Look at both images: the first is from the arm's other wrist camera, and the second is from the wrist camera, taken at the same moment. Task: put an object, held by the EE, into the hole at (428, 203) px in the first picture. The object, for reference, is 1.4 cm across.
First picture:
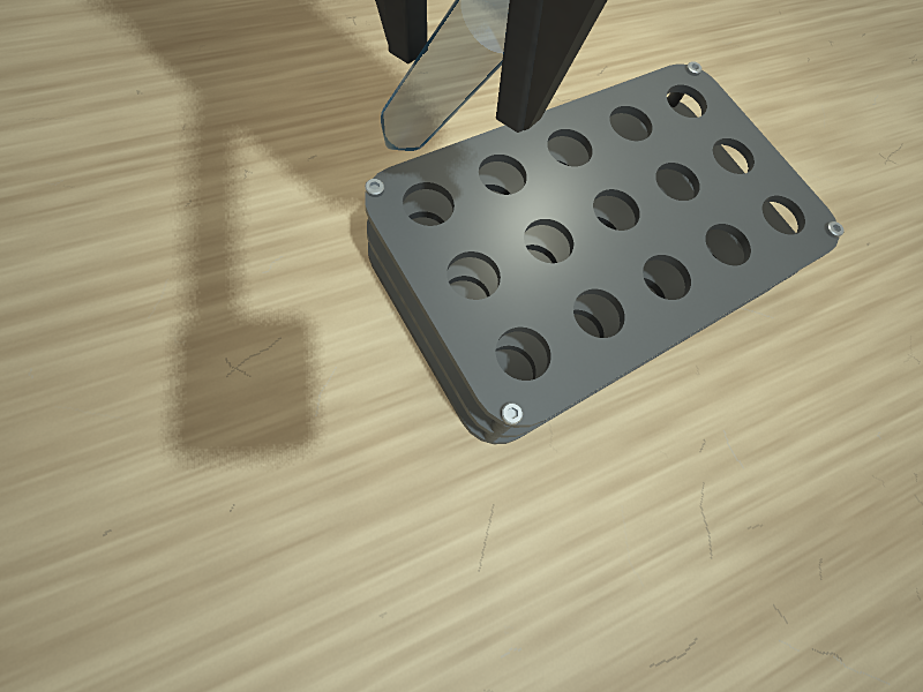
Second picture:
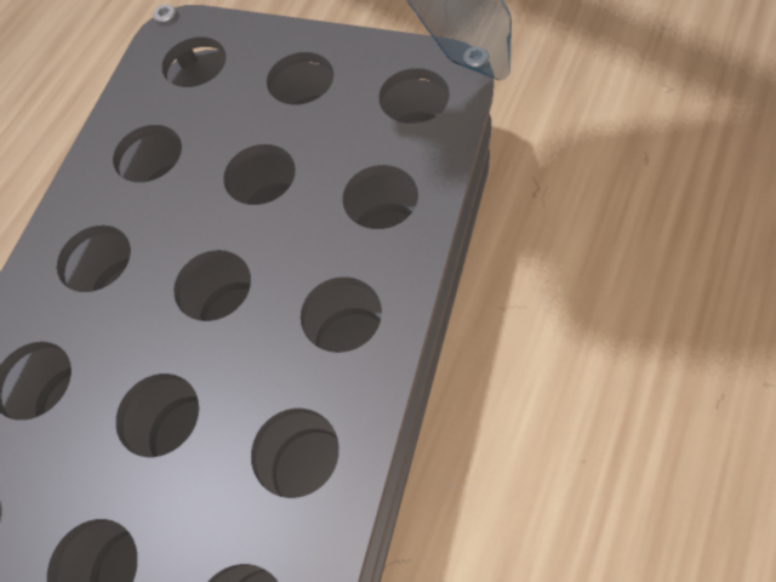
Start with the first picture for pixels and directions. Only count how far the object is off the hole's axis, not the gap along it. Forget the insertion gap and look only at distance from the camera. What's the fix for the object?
Move it toward the camera.
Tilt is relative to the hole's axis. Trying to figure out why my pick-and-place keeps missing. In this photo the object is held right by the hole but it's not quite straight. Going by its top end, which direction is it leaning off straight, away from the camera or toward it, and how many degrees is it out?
Toward the camera, 17°
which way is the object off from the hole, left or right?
left
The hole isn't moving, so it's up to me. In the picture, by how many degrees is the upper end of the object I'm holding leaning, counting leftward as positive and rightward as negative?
-19°
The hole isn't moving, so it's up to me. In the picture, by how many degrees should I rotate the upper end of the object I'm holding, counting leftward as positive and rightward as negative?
19°
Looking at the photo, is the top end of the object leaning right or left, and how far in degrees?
Right, 19°
